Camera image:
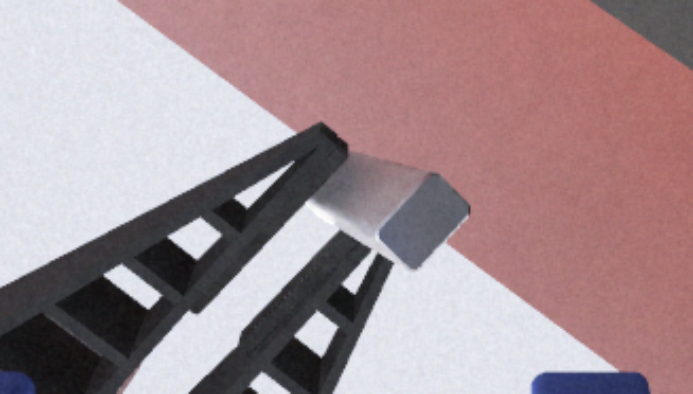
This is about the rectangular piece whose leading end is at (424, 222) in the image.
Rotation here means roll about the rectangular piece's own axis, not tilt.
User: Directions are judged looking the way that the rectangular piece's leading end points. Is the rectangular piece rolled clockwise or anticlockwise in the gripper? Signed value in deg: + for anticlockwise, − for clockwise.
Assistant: 4
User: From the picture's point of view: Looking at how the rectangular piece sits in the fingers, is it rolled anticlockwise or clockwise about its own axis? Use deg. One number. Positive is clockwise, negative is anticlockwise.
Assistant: 4
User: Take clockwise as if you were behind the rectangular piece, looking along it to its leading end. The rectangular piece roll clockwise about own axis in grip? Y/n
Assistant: No
